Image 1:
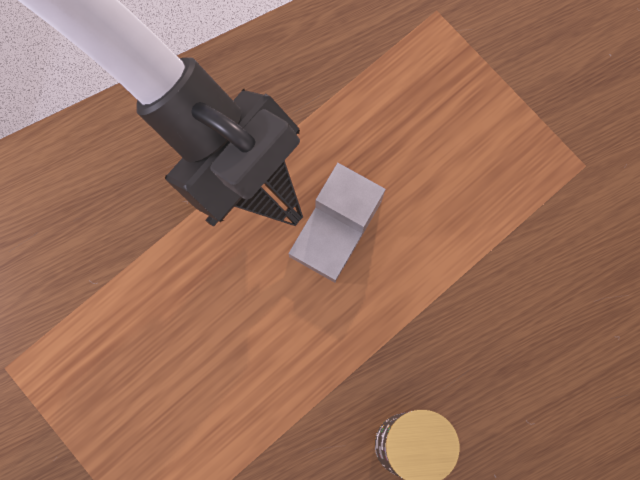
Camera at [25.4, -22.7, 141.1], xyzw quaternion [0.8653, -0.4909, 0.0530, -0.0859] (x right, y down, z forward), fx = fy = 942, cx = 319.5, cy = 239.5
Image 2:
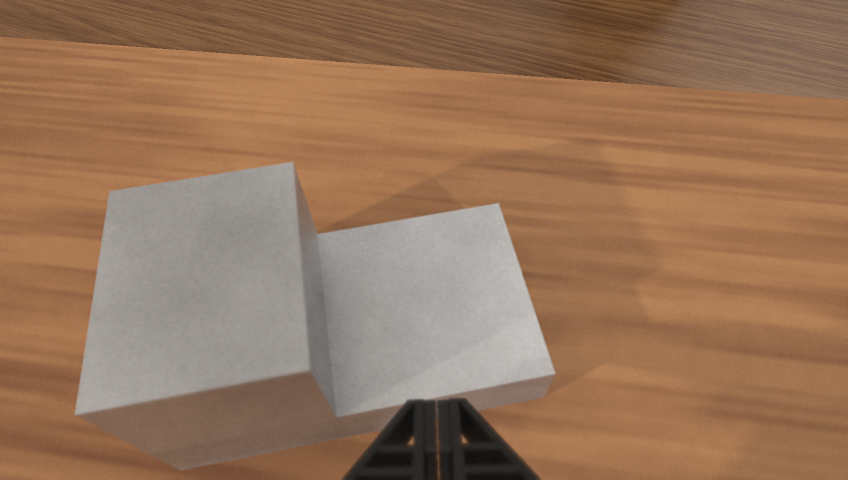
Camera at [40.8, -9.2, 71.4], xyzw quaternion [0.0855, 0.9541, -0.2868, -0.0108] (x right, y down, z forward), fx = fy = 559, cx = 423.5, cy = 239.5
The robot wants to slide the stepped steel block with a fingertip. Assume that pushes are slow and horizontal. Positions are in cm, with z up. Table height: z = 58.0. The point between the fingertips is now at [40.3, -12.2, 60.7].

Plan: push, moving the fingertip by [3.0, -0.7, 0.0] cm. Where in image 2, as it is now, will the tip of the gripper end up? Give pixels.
[276, 404]

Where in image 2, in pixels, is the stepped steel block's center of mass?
[300, 318]

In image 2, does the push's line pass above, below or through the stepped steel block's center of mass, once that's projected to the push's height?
Below it

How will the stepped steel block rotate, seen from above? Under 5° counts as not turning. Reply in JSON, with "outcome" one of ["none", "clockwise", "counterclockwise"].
{"outcome": "clockwise"}
